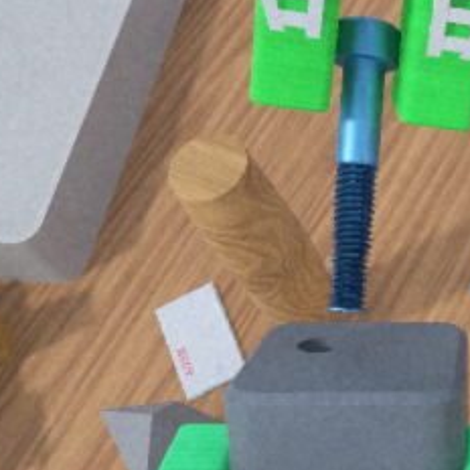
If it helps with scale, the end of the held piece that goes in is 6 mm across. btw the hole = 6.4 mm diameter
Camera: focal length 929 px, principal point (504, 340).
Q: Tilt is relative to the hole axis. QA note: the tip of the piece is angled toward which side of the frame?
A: Left
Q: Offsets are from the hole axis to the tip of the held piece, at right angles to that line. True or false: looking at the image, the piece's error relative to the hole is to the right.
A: True
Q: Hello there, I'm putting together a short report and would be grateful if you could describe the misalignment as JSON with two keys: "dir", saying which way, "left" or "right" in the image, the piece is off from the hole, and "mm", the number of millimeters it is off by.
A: {"dir": "right", "mm": 3.9}
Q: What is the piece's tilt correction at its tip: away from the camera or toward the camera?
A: The tip needs 16° away from the camera.
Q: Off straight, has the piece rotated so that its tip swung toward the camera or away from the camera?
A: Toward the camera
